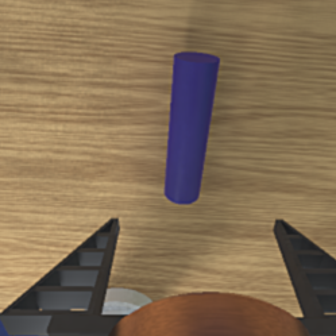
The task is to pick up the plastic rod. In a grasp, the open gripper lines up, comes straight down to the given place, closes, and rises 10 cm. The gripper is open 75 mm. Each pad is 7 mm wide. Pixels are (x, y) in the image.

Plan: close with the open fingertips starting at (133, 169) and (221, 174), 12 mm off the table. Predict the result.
It's held firmly, and lifts cleanly.
